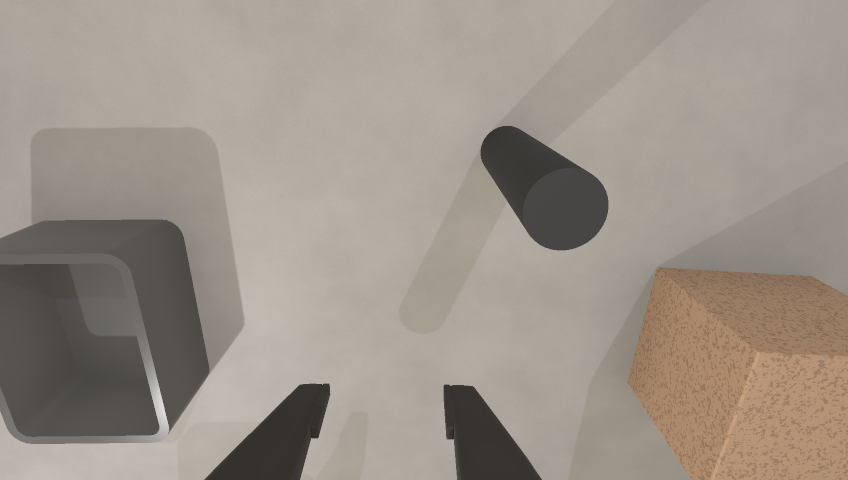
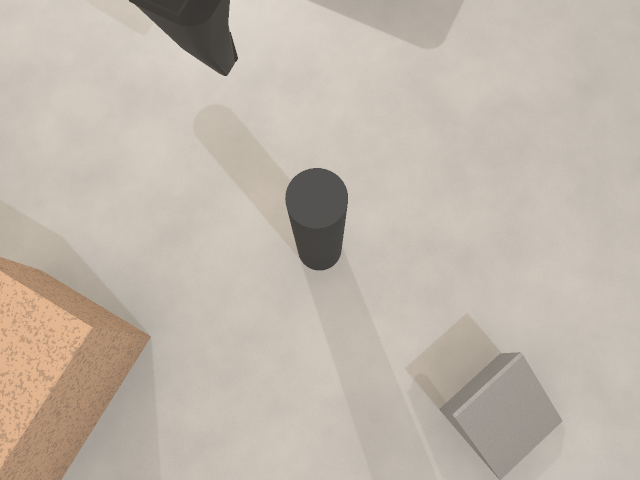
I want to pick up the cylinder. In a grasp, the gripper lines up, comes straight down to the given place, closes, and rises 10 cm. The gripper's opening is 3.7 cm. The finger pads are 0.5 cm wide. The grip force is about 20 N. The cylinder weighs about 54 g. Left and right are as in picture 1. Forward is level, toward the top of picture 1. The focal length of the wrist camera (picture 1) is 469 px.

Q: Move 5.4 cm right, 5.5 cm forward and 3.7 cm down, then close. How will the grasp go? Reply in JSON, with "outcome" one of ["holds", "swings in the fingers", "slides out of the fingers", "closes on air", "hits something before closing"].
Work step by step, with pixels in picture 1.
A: Open fingertips: [489, 196] and [591, 198]
Their height above the table: 8.4 cm
Way in: clear.
The fingers overlap it by 2.4 cm from their tips.
Width at the pads: 2.6 cm
Once gripped, the pads press on it about 5° from head-on.
Weight: about 54 g
Center of mass: [527, 173], 0.2 cm horizontally from the middle of where it's gripped
The pads can hold that.
Answer: {"outcome": "holds"}

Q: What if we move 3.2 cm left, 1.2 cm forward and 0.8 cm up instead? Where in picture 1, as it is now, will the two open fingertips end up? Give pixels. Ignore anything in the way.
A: [215, 371] and [338, 372]

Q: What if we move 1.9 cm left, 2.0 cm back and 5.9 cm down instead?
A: [314, 341] and [394, 342]

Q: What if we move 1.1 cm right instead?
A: [363, 388] and [476, 389]

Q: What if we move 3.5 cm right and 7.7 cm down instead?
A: [432, 284] and [508, 285]

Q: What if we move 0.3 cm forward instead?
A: [329, 382] and [443, 383]

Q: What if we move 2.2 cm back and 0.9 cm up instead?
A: [330, 461] and [443, 462]

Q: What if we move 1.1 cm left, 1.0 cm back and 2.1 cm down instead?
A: [313, 376] and [412, 377]

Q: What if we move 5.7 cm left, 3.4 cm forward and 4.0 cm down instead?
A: [194, 246] and [291, 247]
